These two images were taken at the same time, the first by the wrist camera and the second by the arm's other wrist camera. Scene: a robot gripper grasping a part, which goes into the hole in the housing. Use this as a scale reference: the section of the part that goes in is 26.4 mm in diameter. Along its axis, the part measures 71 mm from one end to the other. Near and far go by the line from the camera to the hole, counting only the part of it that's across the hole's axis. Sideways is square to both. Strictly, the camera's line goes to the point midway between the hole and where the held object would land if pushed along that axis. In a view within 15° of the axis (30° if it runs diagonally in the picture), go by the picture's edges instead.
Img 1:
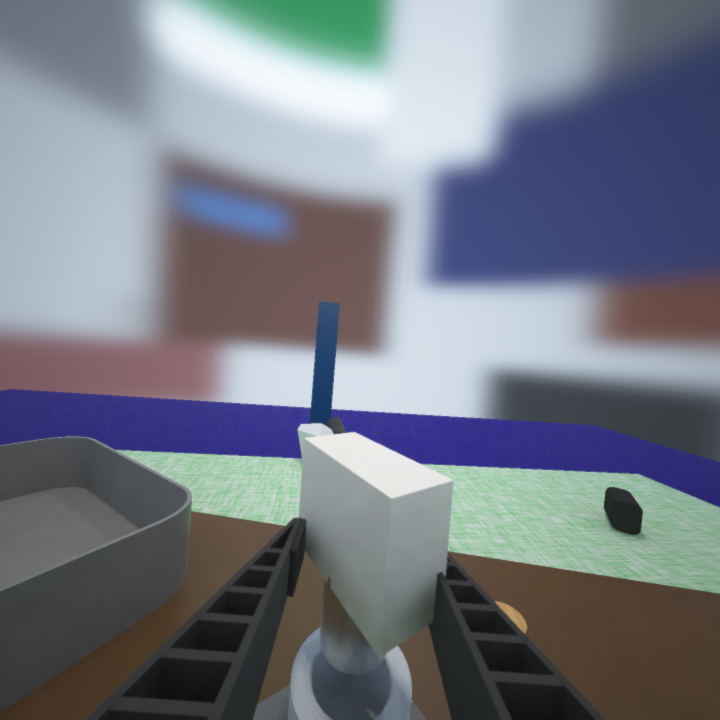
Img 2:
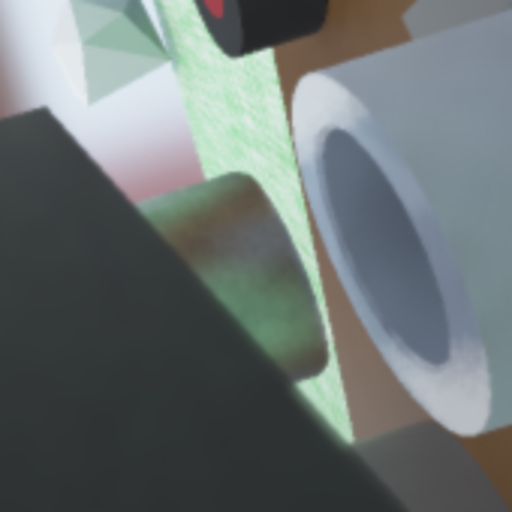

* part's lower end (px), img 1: [354, 639]
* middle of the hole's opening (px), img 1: [351, 673]
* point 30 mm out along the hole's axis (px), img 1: [358, 596]
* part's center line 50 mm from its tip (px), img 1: [363, 511]
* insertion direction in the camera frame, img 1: [-0.08, 1.00, 0.03]
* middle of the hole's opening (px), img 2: [374, 244]
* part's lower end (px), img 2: [281, 267]
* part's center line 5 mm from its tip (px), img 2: [243, 279]
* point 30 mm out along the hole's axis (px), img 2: [149, 315]
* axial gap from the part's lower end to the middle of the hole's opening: 11.9 mm
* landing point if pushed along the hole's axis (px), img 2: [369, 239]
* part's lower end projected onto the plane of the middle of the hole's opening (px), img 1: [351, 669]
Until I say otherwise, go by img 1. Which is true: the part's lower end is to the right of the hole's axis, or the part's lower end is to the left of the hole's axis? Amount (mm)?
left, 0.2 mm
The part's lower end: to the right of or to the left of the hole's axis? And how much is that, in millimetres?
left, 0.2 mm
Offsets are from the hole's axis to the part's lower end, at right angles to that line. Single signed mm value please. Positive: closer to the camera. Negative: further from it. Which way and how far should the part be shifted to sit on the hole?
1.4
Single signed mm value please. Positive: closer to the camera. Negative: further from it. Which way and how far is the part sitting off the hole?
-1.4
